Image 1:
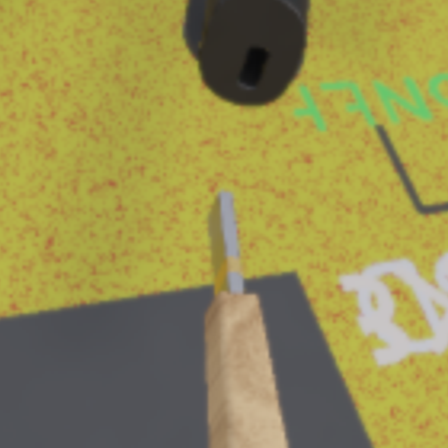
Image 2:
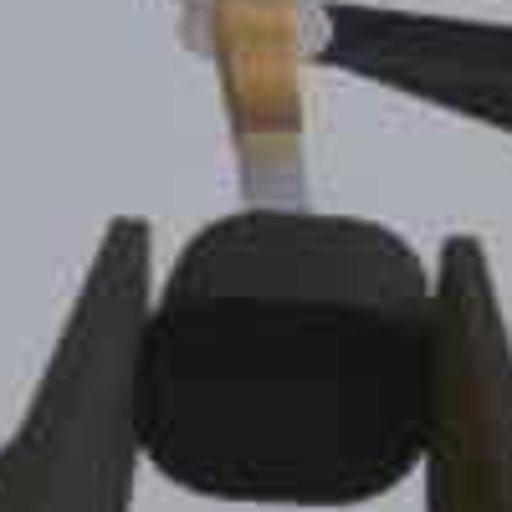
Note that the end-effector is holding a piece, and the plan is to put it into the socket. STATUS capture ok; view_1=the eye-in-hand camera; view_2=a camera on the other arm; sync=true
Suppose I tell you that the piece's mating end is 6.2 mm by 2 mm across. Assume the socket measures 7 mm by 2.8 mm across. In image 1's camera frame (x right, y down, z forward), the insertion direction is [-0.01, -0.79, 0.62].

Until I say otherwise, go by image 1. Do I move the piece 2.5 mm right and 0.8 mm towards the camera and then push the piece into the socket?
Not yet. Swing the piece's rear end 11° left and 11° towards the camera, pivoting on its tip. Then make that move, and slide it straight in.
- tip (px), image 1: (219, 205)
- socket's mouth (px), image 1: (253, 68)
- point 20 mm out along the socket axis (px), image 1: (244, 157)
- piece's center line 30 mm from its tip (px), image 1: (242, 408)
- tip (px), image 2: (277, 206)
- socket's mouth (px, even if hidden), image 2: (267, 287)
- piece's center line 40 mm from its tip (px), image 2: (255, 29)
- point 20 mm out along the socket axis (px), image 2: (285, 211)
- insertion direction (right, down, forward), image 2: [0.02, 0.20, -0.98]
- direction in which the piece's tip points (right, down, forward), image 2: [0.15, 0.41, -0.90]
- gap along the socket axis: 29.2 mm
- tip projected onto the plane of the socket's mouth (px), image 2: (249, 316)
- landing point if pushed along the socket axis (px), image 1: (235, 70)
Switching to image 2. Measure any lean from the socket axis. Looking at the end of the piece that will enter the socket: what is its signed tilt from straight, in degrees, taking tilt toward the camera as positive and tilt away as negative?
-11°
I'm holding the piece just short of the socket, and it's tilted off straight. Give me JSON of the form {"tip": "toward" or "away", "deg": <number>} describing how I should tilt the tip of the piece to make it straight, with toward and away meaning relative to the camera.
{"tip": "toward", "deg": 11}
